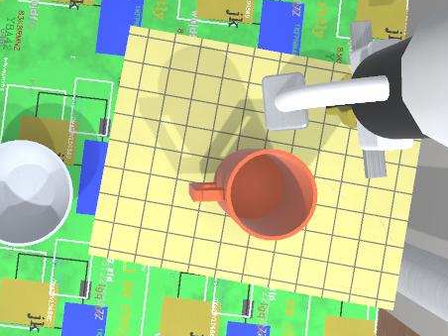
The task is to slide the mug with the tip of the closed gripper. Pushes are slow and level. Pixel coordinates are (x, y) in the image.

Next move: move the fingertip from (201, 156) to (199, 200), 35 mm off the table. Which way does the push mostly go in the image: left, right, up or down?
down

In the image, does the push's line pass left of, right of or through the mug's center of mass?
Left of it

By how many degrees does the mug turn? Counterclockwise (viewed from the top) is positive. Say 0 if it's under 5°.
34
